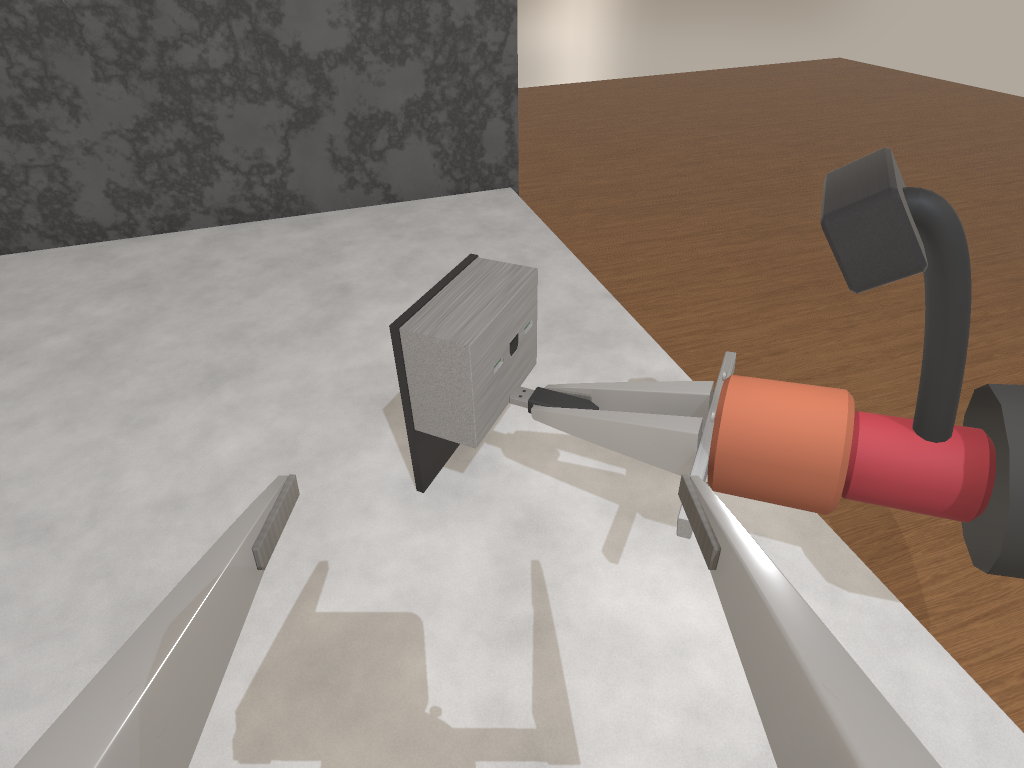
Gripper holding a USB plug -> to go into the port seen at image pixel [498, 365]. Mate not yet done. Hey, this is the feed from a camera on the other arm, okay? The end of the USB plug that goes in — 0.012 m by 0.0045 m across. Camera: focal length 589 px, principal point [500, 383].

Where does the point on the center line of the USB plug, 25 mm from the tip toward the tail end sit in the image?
[554, 405]
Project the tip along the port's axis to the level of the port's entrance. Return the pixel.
[495, 389]
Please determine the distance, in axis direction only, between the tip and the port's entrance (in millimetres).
11.3 mm
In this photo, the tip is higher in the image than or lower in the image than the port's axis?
lower
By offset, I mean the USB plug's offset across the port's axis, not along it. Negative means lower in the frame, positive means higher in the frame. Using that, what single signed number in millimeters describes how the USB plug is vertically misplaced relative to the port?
-14.0 mm
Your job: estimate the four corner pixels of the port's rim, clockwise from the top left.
[503, 355], [503, 362], [493, 374], [493, 367]
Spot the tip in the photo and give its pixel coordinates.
[513, 394]
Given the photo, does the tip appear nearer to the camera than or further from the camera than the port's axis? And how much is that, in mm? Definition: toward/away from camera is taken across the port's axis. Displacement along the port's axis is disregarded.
further, 5.2 mm
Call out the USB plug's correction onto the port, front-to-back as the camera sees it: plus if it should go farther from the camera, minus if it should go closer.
-5.2 mm
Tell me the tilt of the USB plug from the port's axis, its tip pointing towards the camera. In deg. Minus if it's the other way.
0
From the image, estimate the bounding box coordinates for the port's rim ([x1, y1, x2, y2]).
[493, 355, 503, 374]
